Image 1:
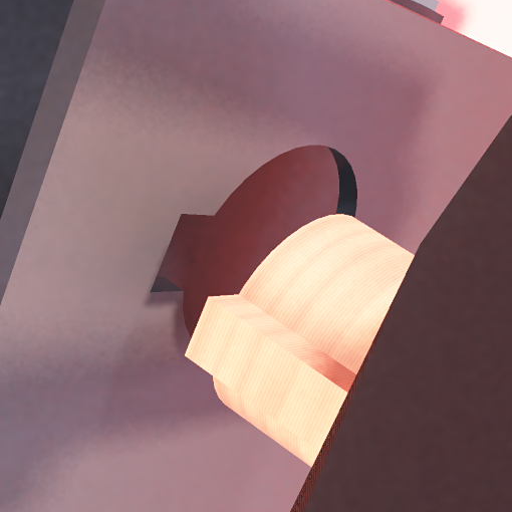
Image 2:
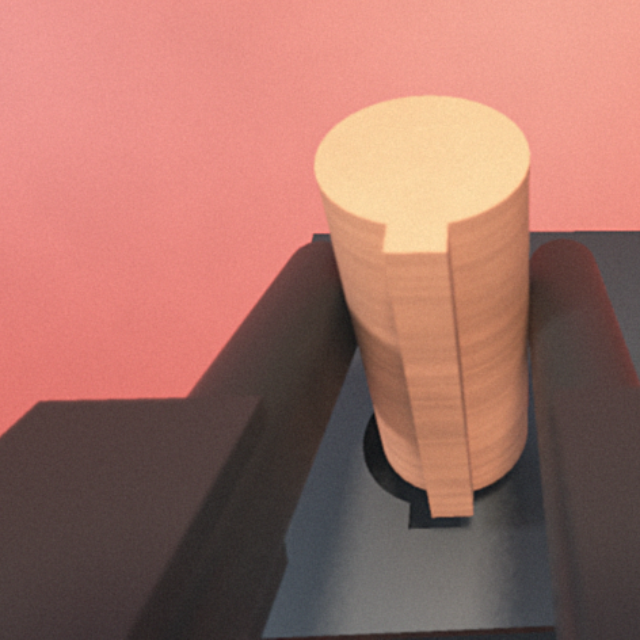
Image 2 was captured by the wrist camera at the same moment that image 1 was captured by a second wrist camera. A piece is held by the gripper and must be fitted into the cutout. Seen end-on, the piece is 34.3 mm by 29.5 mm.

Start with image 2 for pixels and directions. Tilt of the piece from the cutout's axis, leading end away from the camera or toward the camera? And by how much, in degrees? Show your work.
If it were straight, the piece would be seen about 32° from end-on
It's seen about 34° from end-on
Its tail end leans 34 - 32 = 2° away from the camera, so its leading end points toward the camera
Answer: 2 degrees toward

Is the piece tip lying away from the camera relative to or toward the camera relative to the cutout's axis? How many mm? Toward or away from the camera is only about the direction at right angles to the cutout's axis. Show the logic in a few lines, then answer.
Image 2: leading end at [455, 428], cutout at [438, 437]
Image 1: leading end at [297, 314], cutout at [276, 253]
Let g be the gap along the axis, d the offset away from image 2's camera, and s the offset to the right in image 2
s ≈ 3.7 mm
In image 2 it looks 1.2 mm out along the axis: 0.53 g + 0.85 d - 0.02 s = 1.2
In image 1 it looks 6.5 mm out along the axis: 0.85 g + 0.46 d + 0.24 s = 6.5
Solving: g = 8.7 mm, d = -4.0 mm
Answer: 4.0 mm toward

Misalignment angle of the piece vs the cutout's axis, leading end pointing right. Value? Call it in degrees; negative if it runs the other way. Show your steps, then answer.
Leading end at [455, 428]
50 mm back along its center line: [434, 251]
If it were straight, that would be at [438, 256]
The difference has a component of 2.6 px left
At about 6.47 px/mm, that's 2.6 / 6.47 = 0.4 mm
Its tail end leans asin(0.4 / 50) = 0° that way
Answer: 0

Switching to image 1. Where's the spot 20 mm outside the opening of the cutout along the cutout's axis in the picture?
[389, 331]

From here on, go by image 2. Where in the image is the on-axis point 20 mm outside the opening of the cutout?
[431, 383]

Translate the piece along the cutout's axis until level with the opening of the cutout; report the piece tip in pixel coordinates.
[457, 450]

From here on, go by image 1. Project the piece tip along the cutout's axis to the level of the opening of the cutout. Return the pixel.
[249, 281]
